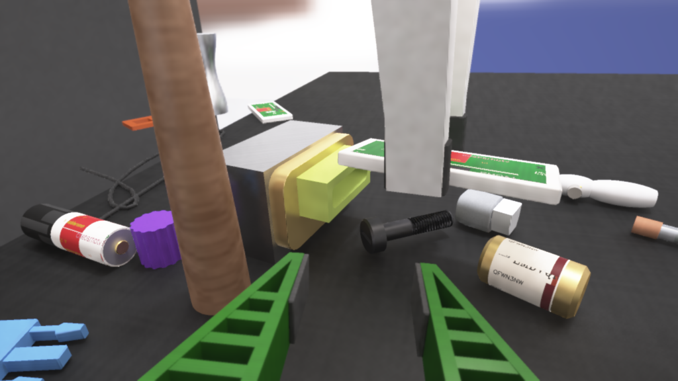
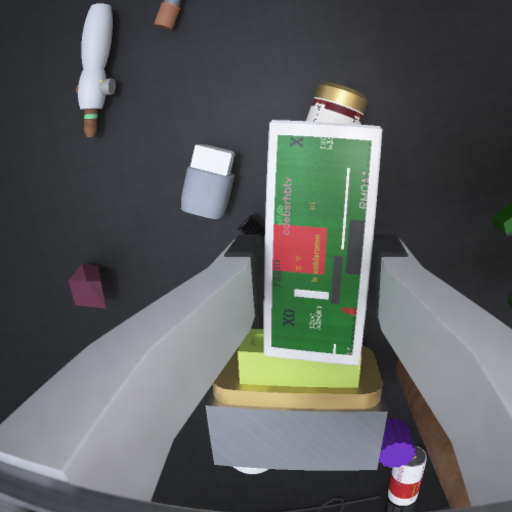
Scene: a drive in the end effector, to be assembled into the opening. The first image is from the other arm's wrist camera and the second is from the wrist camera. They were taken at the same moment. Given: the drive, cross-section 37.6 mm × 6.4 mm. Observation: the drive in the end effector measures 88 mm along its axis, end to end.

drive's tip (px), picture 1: (354, 150)
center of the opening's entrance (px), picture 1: (351, 182)
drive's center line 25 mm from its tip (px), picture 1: (402, 158)
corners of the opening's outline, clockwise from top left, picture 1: (332, 188), (367, 158), (367, 177), (332, 210)
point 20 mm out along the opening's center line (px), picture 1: (386, 189)
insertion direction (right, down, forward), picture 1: [-0.89, -0.18, 0.42]
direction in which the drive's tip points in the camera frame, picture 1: [-0.89, -0.19, 0.42]
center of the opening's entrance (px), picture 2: (300, 341)
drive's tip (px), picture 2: (311, 358)
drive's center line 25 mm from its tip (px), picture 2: (315, 300)
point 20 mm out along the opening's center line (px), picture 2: (301, 300)
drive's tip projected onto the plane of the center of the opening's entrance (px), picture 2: (311, 367)
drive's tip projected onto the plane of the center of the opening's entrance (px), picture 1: (346, 149)
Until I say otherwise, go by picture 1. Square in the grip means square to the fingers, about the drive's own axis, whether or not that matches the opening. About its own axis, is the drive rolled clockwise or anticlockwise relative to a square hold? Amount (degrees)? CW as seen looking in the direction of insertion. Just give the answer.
5° clockwise
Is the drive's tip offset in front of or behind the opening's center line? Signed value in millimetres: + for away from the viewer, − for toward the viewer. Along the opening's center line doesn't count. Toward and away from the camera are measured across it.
-12.8
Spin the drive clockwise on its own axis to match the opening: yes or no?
no
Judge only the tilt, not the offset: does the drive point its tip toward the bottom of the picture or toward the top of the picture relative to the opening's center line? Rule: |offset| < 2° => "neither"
neither
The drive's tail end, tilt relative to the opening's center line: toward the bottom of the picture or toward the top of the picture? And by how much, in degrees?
1° down
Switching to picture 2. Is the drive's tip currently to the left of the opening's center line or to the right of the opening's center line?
right
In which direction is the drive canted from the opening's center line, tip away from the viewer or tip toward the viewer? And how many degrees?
1° toward
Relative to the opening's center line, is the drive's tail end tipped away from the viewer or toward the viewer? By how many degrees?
1° away
